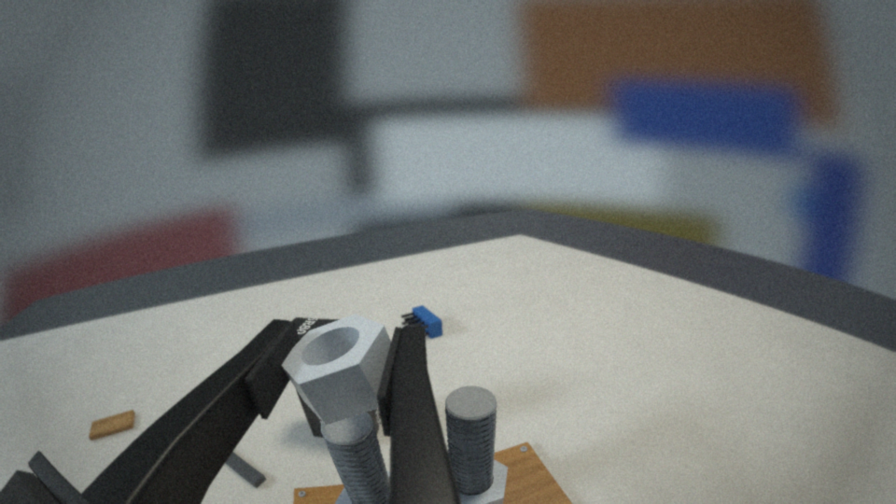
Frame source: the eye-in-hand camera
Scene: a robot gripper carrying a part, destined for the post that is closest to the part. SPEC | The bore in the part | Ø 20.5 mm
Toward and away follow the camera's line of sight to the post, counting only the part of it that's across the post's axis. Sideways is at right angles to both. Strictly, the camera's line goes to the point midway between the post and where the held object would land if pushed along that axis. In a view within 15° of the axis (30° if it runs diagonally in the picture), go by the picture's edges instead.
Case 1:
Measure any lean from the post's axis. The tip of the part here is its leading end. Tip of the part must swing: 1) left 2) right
1
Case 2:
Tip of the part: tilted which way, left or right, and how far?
13° to the right
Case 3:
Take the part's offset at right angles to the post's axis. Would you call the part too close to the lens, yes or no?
No
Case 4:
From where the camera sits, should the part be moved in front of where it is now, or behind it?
in front
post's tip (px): (346, 423)
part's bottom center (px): (351, 385)
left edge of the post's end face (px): (322, 429)
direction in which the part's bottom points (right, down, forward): [0.26, 0.91, 0.34]
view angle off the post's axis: 47 degrees
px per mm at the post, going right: 2.7
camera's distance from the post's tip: 12.3 cm
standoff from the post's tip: 15.8 mm
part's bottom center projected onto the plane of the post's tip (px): (360, 418)
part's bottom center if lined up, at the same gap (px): (336, 390)
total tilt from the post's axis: 14 degrees
